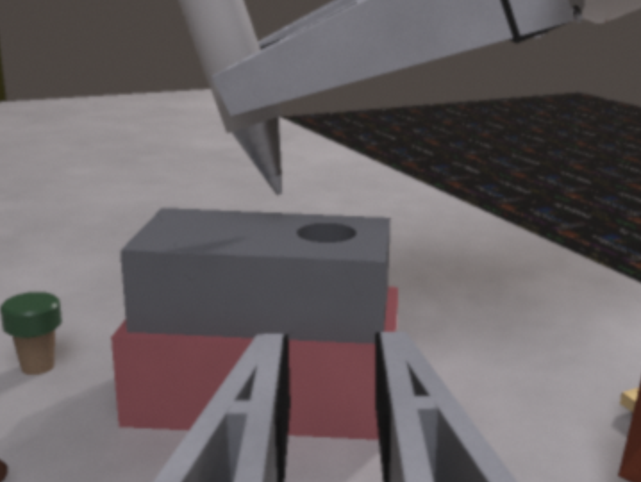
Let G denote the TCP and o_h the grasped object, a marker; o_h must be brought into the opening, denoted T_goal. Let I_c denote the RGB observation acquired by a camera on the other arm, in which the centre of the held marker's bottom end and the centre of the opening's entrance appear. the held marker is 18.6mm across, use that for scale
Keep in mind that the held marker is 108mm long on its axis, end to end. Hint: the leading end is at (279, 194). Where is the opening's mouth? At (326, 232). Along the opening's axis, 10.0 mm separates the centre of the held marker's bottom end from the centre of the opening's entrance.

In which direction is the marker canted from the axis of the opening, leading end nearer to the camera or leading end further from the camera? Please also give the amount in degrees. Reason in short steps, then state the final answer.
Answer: If it were straight, the marker would be seen about 73° from end-on
It's seen about 84° from end-on
Its upper end leans 84 - 73 = 11° further from the camera, so its leading end points nearer to the camera
Answer: 11° nearer
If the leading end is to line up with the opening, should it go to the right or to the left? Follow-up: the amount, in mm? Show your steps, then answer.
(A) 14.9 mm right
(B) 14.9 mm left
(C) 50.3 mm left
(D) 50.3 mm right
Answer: Leading end at (279, 194), opening at (326, 232)
Gap along the axis ≈ 10.0 mm
Pushed straight in, it lands at (280, 223)
Its miss has a component of 46.6 px to the left
Scale that way ≈ 3.13 px/mm
Offset = 46.6 / 3.13 = 14.9 mm
Answer: A
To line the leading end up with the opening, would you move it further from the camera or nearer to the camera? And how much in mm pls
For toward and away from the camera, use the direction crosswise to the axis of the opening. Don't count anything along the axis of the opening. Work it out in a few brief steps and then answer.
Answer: Leading end at (279, 194), opening at (326, 232)
Gap along the axis ≈ 10.0 mm
Pushed straight in, it lands at (280, 223)
Its miss has a component of 8.8 px further from the camera
Scale that way ≈ 1.02 px/mm
Offset = 8.8 / 1.02 = 8.6 mm
Answer: 8.6 mm nearer
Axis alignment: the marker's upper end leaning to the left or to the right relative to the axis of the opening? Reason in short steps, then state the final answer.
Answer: Leading end at (279, 194)
50 mm back along its center line: (225, 42)
If it were straight, that would be at (277, 34)
The difference has a component of 53.9 px to the left
At about 3.32 px/mm, that's 53.9 / 3.32 = 16.2 mm
Its upper end leans asin(16.2 / 50) = 19° that way, so its leading end points to the right
Answer: left
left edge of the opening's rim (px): (296, 232)
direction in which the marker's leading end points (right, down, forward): [0.31, 0.93, 0.19]
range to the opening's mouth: 26.4 cm
